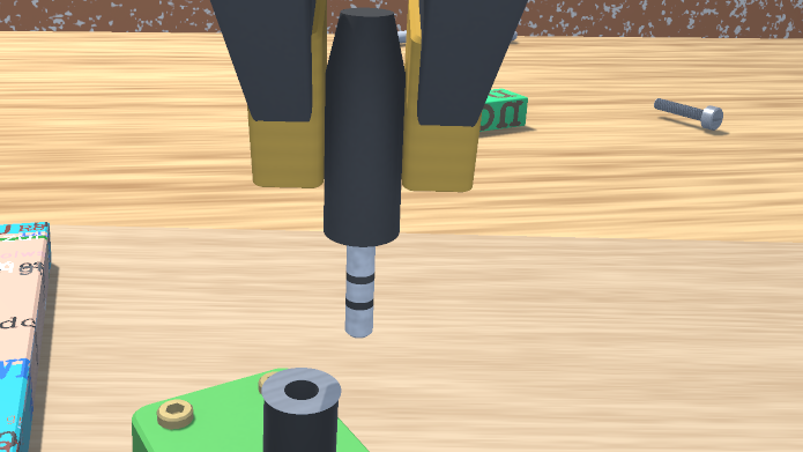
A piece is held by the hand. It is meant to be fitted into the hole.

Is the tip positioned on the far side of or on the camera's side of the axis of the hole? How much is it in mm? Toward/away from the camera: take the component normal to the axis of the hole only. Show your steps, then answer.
Tip at (358, 333), hole at (301, 390)
Gap along the axis ≈ 6.3 mm
Pushed straight in, it lands at (356, 377)
Its miss has a component of 14.9 px away from the camera
Scale that way ≈ 4.57 px/mm
Offset = 14.9 / 4.57 = 3.3 mm
So: Far side, 3.3 mm

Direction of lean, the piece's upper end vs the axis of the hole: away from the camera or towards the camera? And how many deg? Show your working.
Tip at (358, 333)
30 mm back along its center line: (364, 102)
If it were straight, that would be at (371, 101)
The difference has a component of 1.2 px towards the camera
At about 2.2 px/mm, that's 1.2 / 2.2 = 0.5 mm
Its upper end leans asin(0.5 / 30) = 1° that way, so its tip points away from the camera
So: Towards, 1°

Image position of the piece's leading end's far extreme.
(358, 328)

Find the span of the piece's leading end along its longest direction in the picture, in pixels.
19 px

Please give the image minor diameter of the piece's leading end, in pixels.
10 px

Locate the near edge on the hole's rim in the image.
(300, 400)

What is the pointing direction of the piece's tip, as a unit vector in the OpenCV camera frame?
[-0.03, 0.96, 0.29]

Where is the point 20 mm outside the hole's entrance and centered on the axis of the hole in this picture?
(306, 240)

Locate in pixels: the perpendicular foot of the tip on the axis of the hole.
(303, 345)
